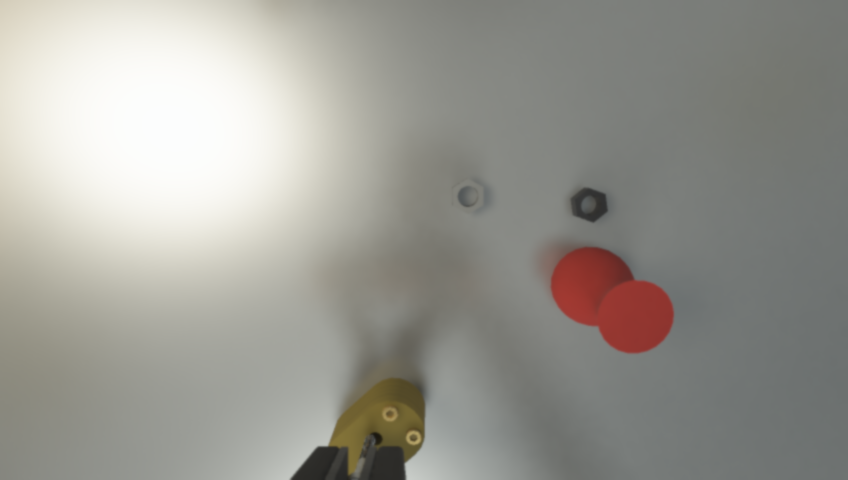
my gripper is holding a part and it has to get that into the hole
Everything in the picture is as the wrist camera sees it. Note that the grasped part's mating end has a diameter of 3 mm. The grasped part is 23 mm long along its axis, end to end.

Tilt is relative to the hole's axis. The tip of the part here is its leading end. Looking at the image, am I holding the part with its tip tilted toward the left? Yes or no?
No
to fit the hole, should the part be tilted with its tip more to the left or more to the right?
left
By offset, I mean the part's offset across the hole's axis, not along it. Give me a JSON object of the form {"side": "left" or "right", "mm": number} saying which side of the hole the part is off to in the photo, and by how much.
{"side": "left", "mm": 2}
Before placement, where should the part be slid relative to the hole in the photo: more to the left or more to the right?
It should be slid more to the right.
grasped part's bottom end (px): (370, 438)
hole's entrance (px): (375, 438)
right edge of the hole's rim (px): (382, 440)
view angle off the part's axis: 33 deg
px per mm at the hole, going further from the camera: 3.0
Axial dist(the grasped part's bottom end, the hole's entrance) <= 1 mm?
yes
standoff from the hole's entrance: 0 mm
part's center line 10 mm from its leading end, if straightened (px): (366, 458)
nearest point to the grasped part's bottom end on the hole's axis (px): (375, 439)
